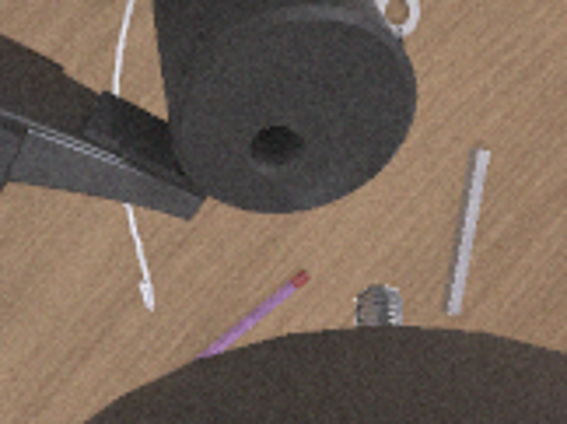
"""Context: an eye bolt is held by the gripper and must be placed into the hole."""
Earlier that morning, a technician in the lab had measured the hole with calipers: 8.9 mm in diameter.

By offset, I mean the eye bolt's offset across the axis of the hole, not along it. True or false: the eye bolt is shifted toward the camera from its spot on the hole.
False

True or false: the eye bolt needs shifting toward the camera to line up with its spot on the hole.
True

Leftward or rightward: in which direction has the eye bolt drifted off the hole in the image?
Rightward
